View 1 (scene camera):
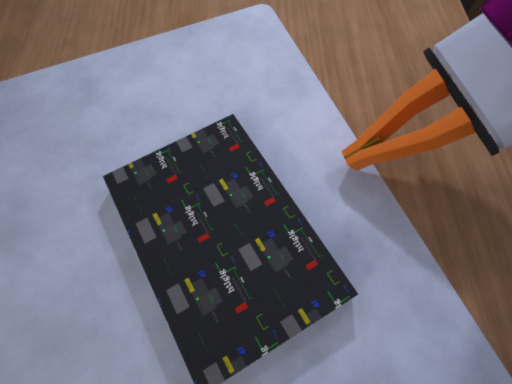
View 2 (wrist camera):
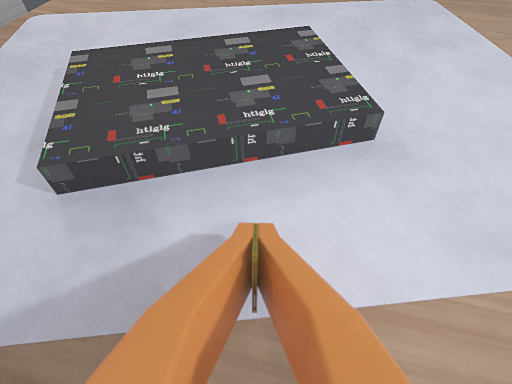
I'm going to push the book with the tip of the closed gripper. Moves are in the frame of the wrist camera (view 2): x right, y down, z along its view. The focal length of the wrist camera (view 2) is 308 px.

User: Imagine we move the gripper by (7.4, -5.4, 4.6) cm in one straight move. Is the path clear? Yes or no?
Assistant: Yes
